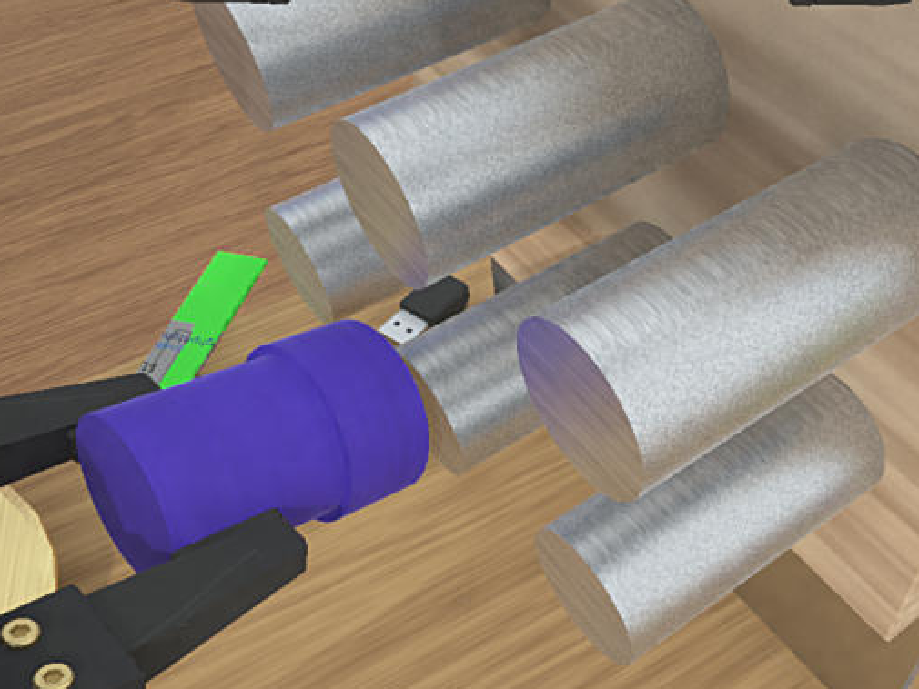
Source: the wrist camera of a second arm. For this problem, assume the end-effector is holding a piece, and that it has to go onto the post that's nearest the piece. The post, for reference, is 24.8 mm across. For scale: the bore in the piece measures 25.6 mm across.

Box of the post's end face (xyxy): [385, 350, 464, 475]
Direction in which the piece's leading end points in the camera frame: [0.67, -0.35, 0.66]
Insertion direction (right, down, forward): [0.79, -0.49, 0.38]
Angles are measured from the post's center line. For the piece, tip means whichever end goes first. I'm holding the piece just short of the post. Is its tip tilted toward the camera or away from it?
Away from the camera.
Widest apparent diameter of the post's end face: 143 px
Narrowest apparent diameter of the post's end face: 35 px
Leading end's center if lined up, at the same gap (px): [388, 433]
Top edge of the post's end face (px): [388, 351]
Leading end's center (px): [373, 405]
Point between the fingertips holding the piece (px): [225, 465]
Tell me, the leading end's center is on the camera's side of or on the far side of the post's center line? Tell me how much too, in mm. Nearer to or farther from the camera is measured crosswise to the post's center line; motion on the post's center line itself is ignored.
Camera's side, 0.8 mm
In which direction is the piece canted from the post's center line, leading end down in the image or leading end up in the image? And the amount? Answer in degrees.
Down, 6°
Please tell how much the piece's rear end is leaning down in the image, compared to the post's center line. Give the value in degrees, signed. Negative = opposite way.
-6
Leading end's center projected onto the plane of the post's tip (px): [409, 385]
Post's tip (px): [424, 413]
